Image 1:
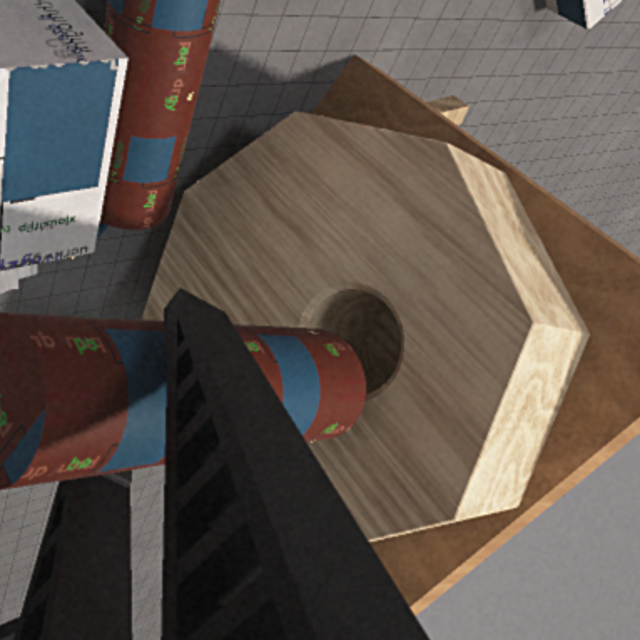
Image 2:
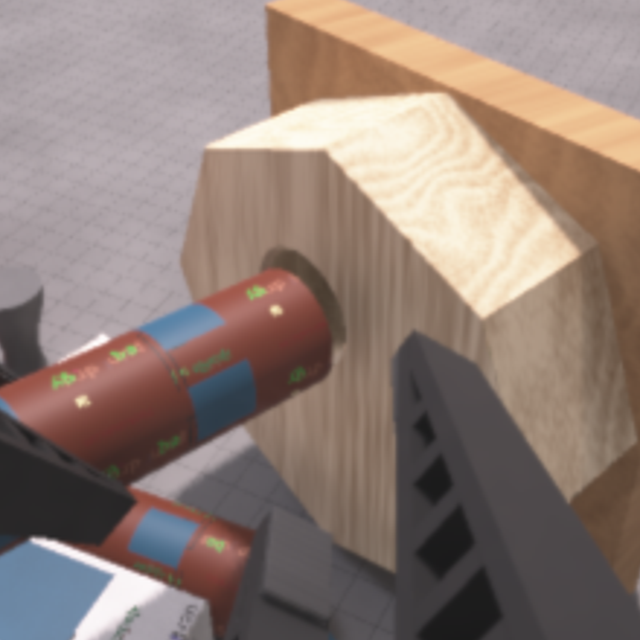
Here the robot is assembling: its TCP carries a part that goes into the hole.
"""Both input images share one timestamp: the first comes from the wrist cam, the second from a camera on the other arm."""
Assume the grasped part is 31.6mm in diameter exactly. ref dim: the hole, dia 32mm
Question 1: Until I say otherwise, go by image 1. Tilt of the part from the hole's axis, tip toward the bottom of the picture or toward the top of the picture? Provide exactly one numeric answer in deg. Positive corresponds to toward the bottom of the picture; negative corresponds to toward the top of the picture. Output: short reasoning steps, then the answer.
Tip at (314, 383)
50 mm back along its center line: (205, 388)
If it were straight, that would be at (197, 378)
The difference has a component of 9.4 px toward the bottom of the picture
At about 4.2 px/mm, that's 9.4 / 4.2 = 2.2 mm
Its rear end leans asin(2.2 / 50) = 3° that way, so its tip points toward the top of the picture
Answer: -3
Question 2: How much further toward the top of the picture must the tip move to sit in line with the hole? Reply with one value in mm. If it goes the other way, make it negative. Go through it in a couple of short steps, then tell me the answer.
Tip at (314, 383), hole at (347, 341)
Gap along the axis ≈ 12.5 mm
Pushed straight in, it lands at (338, 384)
Its miss has a component of 43.4 px toward the bottom of the picture
Scale that way ≈ 3.38 px/mm
Offset = 43.4 / 3.38 = 12.8 mm
Answer: 12.8
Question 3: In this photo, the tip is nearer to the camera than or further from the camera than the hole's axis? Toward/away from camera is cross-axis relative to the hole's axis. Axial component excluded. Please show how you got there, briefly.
Image 1: tip at (314, 383), hole at (347, 341)
Image 2: tip at (292, 326), hole at (302, 306)
Let g be the gap along the axis, d the offset away from image 1's camera, and s the offset downward in image 1
s ≈ 12.9 mm
In image 1 it looks 8.1 mm out along the axis: 0.52 g + 0.85 d - 0.05 s = 8.1
In image 2 it looks 4.6 mm out along the axis: 0.87 g + 0.02 d - 0.49 s = 4.6
Solving: g = 12.5 mm, d = 2.6 mm
Answer: Further
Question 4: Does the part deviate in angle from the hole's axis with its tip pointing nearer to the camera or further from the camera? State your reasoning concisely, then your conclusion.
If it were straight, the part would be seen about 34° from end-on
It's seen about 31° from end-on
Its rear end leans 34 - 31 = 3° nearer to the camera, so its tip points further from the camera
Answer: Further
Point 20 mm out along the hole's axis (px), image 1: (308, 337)
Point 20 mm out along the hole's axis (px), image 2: (244, 339)
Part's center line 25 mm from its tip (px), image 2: (212, 365)
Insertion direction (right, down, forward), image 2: [0.75, -0.40, 0.53]
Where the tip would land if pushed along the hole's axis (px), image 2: (329, 305)
